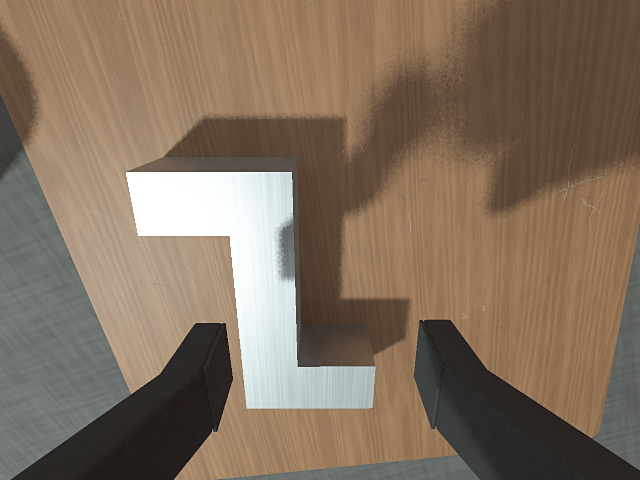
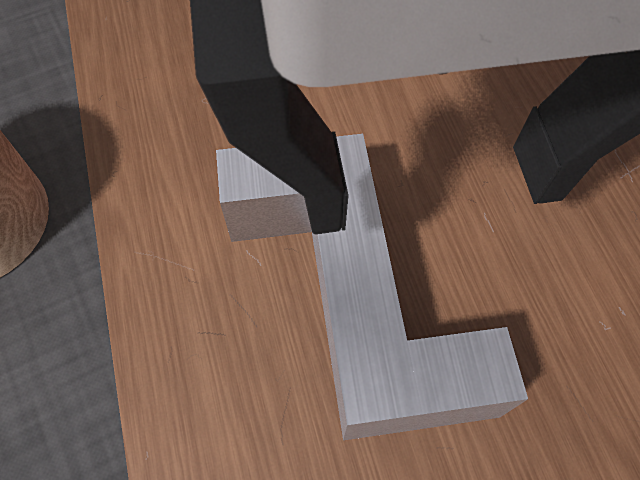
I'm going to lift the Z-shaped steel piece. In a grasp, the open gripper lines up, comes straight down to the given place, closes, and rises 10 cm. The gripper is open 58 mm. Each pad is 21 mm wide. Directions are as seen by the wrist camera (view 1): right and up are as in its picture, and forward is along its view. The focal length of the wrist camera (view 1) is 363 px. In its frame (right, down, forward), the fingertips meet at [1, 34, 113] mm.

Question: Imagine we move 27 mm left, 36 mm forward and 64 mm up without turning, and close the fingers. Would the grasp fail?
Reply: Yes

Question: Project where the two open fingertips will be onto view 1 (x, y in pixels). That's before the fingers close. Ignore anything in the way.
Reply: [184, 168] and [326, 166]

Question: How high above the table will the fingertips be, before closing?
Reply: 10 mm

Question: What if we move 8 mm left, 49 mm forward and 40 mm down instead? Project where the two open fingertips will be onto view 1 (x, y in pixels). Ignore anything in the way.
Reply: [239, 408] and [369, 406]

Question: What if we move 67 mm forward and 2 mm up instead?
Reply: [263, 306] and [380, 304]

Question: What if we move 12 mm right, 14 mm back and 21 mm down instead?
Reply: [259, 445] and [472, 442]

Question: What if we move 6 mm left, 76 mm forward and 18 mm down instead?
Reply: [253, 340] and [365, 338]

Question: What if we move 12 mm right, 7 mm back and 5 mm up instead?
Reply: [264, 343] and [463, 340]

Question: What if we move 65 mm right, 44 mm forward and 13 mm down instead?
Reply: [404, 349] and [539, 348]

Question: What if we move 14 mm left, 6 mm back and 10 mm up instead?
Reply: [178, 324] and [375, 322]

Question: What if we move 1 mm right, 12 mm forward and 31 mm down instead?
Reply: [242, 430] and [410, 428]
